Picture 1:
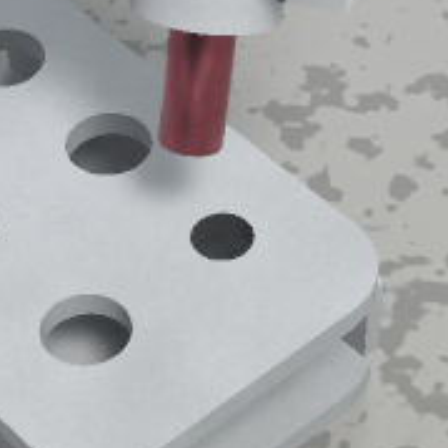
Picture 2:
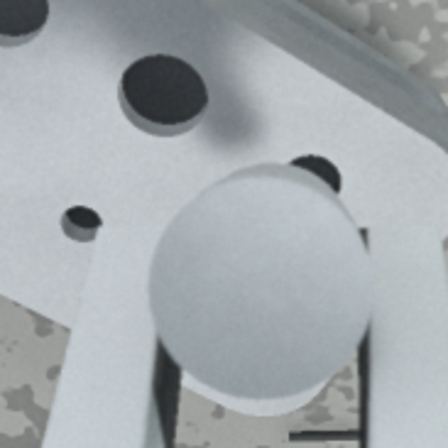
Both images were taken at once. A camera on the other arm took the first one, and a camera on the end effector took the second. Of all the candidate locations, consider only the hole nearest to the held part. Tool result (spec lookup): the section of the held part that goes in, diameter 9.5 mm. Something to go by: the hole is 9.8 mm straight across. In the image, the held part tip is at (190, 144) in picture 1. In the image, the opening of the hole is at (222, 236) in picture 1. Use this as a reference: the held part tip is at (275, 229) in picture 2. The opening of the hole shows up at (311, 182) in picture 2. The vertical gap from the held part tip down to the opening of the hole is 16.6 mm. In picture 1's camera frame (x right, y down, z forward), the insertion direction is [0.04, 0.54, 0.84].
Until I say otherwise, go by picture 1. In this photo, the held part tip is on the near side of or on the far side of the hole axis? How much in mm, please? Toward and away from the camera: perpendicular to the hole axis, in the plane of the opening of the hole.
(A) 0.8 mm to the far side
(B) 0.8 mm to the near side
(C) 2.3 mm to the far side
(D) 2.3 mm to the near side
C
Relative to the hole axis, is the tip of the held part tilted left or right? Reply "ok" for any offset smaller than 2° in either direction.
left
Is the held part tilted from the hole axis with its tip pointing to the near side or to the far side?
near side
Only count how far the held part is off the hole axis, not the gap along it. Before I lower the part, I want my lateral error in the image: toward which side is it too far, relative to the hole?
The left.
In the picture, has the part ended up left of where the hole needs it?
Yes
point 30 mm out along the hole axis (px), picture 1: (219, 84)
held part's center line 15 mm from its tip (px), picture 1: (202, 42)
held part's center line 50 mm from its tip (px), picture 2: (264, 277)
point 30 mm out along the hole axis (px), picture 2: (307, 285)
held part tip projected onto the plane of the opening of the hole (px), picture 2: (280, 176)
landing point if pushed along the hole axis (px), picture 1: (193, 226)
